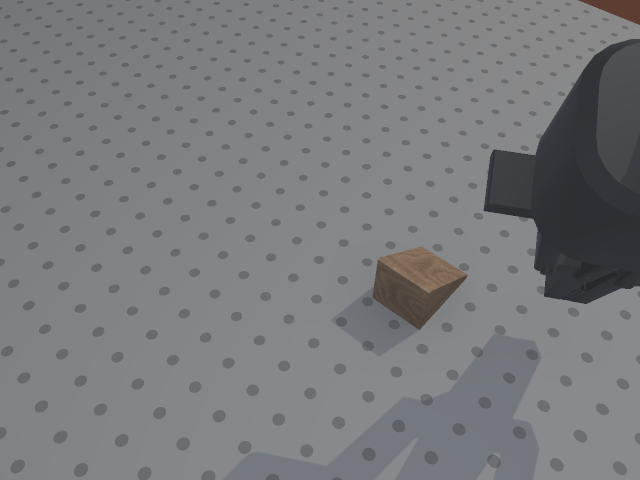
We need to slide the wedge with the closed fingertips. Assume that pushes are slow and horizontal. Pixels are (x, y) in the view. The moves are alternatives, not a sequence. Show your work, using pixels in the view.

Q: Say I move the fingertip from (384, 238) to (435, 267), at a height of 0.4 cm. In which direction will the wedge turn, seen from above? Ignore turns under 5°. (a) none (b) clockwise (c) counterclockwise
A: Center of mass: (416, 282)
Looking along the push, its line passes 1.9 cm left of the center of mass.
Pushing on the left turns it clockwise.
Answer: b

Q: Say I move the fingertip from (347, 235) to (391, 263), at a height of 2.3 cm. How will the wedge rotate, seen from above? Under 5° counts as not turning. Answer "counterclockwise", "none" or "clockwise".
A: Center of mass: (416, 282)
Looking along the push, its line passes 0.8 cm right of the center of mass.
Pushing on the right turns it counterclockwise.
Answer: counterclockwise

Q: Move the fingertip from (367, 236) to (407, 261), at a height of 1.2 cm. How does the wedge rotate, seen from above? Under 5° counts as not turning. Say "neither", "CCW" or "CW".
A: Center of mass: (416, 282)
Looking along the push, its line passes 0.7 cm left of the center of mass.
Pushing on the left turns it clockwise.
Answer: CW

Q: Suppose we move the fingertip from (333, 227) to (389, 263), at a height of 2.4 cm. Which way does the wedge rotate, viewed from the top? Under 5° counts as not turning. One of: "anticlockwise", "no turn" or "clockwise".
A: Center of mass: (416, 282)
Looking along the push, its line passes 0.9 cm right of the center of mass.
Pushing on the right turns it counterclockwise.
Answer: anticlockwise

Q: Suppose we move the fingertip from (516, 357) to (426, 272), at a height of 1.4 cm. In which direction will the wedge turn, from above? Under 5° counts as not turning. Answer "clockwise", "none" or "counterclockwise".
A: Center of mass: (416, 282)
Looking along the push, its line passes 0.6 cm right of the center of mass.
Pushing on the right turns it counterclockwise.
Answer: counterclockwise

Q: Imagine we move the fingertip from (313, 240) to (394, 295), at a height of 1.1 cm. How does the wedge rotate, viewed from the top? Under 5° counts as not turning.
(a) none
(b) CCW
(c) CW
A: Center of mass: (416, 282)
Looking along the push, its line passes 1.5 cm right of the center of mass.
Pushing on the right turns it counterclockwise.
Answer: b

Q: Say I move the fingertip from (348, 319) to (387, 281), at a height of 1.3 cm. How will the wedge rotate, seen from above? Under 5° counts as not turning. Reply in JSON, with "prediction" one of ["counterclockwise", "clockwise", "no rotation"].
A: Center of mass: (416, 282)
Looking along the push, its line passes 1.0 cm left of the center of mass.
Pushing on the left turns it clockwise.
Answer: {"prediction": "clockwise"}

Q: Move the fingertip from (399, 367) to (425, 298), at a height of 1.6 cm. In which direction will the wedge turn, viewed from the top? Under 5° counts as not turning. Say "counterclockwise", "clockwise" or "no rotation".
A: Center of mass: (416, 282)
Looking along the push, its line passes 0.7 cm right of the center of mass.
Pushing on the right turns it counterclockwise.
Answer: counterclockwise
